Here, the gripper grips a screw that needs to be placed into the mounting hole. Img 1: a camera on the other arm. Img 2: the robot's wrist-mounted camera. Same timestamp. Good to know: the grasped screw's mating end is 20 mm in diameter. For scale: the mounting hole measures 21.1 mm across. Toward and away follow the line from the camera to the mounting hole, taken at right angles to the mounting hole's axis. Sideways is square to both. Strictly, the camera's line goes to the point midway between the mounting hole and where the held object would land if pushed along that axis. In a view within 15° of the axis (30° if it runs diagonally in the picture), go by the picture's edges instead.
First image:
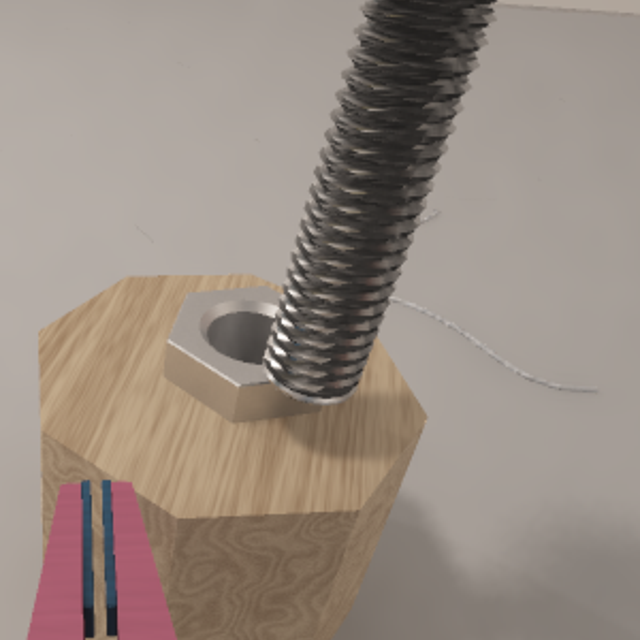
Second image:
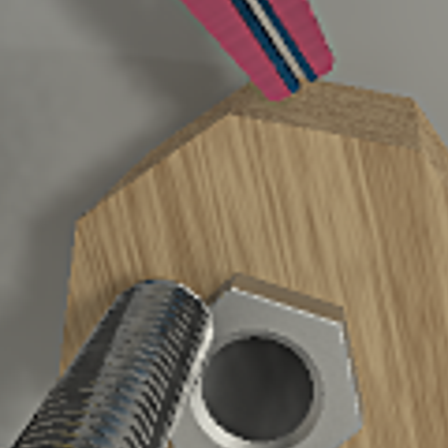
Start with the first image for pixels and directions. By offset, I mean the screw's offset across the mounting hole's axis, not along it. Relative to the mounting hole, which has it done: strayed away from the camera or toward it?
toward
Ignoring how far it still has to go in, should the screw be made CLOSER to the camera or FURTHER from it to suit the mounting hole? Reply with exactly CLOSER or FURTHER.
FURTHER
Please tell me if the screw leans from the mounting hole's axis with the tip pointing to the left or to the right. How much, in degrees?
Left, 2.9°
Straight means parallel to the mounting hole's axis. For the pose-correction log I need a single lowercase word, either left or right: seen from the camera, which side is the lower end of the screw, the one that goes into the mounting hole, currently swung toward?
left
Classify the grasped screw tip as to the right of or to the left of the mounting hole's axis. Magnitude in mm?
Right, 13.4 mm
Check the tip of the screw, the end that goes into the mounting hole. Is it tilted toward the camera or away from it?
Toward the camera
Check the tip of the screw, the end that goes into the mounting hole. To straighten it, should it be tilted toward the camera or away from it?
Away from it
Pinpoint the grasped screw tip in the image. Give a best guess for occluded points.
(308, 376)
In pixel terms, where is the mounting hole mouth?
(254, 330)
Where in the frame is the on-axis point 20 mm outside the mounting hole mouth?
(268, 254)
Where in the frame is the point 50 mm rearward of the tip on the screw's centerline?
(384, 141)
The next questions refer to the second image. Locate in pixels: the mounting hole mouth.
(256, 394)
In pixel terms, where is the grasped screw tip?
(162, 327)
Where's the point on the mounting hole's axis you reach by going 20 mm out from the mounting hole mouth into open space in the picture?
(243, 436)
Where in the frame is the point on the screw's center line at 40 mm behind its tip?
(106, 423)
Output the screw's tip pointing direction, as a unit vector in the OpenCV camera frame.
[0.19, -0.50, 0.84]
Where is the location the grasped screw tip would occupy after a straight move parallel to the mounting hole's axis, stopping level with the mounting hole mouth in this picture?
(165, 322)
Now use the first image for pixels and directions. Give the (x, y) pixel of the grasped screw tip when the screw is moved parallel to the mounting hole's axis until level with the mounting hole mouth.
(305, 388)
